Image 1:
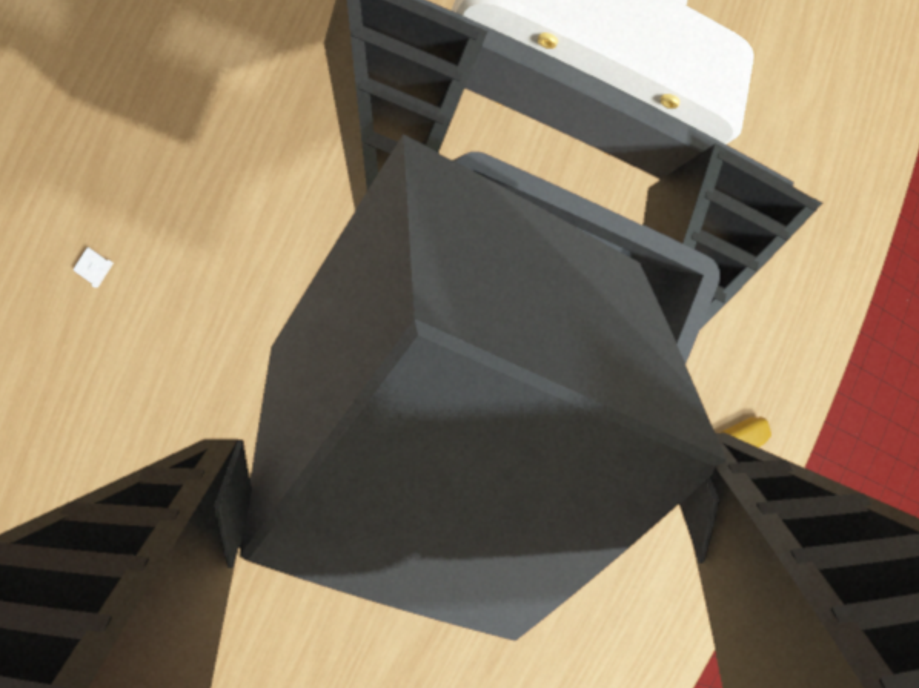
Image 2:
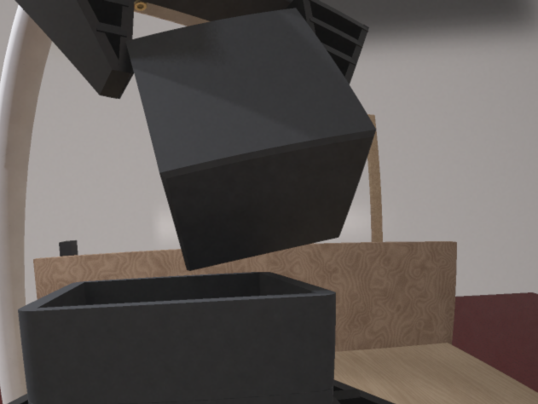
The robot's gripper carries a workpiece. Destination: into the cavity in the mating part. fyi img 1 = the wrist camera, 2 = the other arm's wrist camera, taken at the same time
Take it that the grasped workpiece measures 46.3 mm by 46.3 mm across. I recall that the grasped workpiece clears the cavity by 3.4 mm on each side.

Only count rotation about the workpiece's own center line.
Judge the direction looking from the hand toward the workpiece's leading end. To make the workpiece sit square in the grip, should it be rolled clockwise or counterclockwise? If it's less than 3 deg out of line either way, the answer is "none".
Counterclockwise
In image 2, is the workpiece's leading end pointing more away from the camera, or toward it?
Toward
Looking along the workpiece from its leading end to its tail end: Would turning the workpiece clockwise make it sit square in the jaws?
Yes
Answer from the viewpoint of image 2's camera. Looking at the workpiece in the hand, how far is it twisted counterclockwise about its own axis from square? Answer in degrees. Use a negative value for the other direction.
33
